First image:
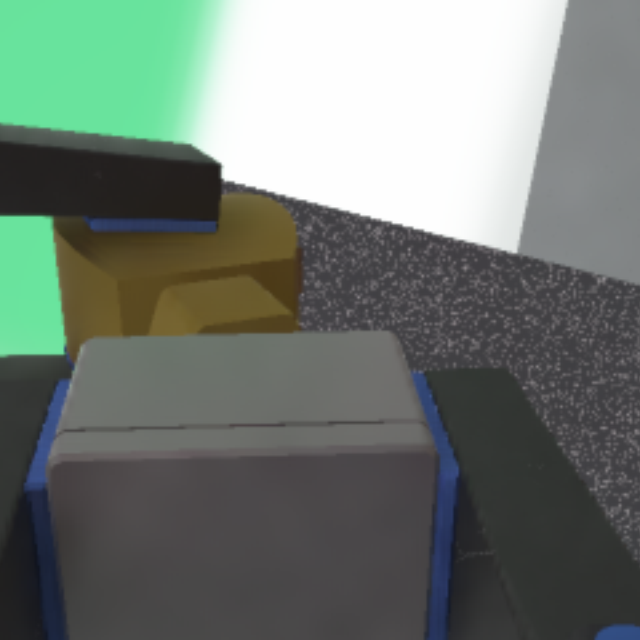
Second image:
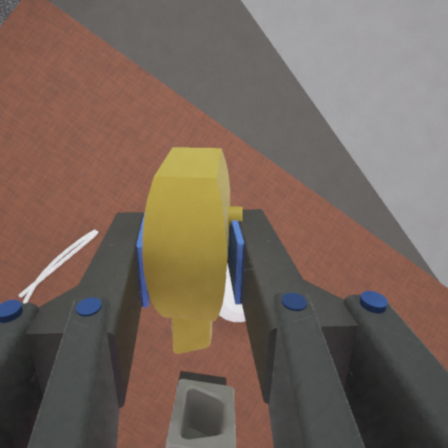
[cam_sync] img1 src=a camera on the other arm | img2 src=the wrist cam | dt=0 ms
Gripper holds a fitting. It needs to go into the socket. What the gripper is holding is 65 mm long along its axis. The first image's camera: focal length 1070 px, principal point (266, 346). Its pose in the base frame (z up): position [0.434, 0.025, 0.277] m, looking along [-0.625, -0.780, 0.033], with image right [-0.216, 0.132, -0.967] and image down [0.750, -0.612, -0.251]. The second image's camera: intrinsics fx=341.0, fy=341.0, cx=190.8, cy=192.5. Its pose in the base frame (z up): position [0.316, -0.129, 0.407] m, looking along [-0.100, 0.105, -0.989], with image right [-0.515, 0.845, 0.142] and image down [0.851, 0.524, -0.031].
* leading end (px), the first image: (247, 360)
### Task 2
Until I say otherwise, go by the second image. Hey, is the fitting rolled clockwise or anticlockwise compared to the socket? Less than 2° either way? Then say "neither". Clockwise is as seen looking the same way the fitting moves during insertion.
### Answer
neither
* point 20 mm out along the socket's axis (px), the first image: (240, 351)
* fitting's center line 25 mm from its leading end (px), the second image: (193, 274)
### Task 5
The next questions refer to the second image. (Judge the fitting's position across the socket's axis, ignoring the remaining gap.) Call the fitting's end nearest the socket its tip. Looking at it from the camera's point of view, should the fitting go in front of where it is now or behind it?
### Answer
front
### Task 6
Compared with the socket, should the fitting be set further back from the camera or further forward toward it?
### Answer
Further forward
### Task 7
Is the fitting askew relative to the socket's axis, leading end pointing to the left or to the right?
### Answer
right
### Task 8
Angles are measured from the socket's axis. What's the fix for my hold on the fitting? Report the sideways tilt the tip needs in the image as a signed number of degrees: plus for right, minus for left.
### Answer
-5°
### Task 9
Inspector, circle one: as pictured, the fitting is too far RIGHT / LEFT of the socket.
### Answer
Left
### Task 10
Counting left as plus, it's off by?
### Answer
6 mm
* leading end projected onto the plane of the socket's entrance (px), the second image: (187, 407)
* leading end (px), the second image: (194, 330)
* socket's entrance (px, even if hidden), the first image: (242, 430)
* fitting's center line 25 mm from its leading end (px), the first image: (199, 307)
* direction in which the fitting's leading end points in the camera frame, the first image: [0.32, 0.32, -0.89]
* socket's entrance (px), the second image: (203, 411)
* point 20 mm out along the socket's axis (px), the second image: (209, 361)
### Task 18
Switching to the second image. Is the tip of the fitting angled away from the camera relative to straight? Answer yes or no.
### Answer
yes
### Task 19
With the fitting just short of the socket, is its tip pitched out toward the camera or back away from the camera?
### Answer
Back away from the camera
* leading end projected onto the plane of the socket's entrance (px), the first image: (252, 480)
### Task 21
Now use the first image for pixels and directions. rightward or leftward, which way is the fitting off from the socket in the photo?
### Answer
rightward
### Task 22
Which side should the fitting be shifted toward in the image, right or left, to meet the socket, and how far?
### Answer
Left, 1 mm
